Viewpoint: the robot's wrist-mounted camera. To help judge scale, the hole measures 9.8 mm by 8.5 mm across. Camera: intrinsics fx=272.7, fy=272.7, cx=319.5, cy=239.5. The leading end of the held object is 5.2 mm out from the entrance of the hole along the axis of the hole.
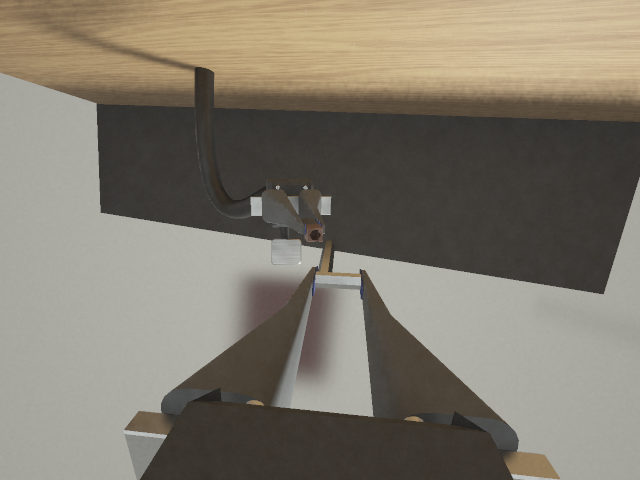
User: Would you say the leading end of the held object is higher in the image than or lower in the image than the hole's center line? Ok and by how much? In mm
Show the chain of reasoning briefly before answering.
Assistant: Tip at [329, 245], hole at [315, 235]
Gap along the axis ≈ 5.2 mm
Pushed straight in, it lands at [327, 243]
Its miss has a component of 9.1 px toward the bottom of the picture
Scale that way ≈ 1.15 px/mm
Offset = 9.1 / 1.15 = 7.9 mm
=> 7.9 mm lower

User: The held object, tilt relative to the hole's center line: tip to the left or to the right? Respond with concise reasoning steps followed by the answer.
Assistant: Tip at [329, 245]
50 mm back along its center line: [325, 270]
If it were straight, that would be at [350, 268]
The difference has a component of 24.5 px to the left
At about 1.47 px/mm, that's 24.5 / 1.47 = 16.7 mm
Its back end leans asin(16.7 / 50) = 20° that way, so its tip points to the right
=> Right
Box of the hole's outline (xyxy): [309, 230, 320, 240]
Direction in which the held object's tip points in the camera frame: [0.08, -0.31, 0.95]
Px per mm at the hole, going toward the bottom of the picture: 1.2
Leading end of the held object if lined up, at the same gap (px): [316, 236]
